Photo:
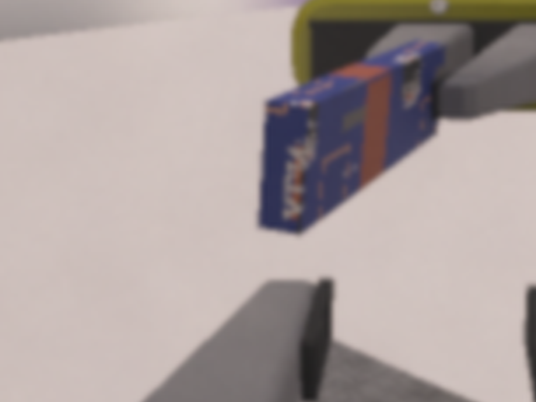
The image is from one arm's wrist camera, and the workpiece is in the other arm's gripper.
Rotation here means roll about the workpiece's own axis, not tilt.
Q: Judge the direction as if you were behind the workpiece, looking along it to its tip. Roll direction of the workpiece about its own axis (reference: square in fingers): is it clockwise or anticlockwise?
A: Anticlockwise

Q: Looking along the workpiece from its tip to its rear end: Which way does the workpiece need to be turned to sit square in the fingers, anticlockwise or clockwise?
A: Anticlockwise
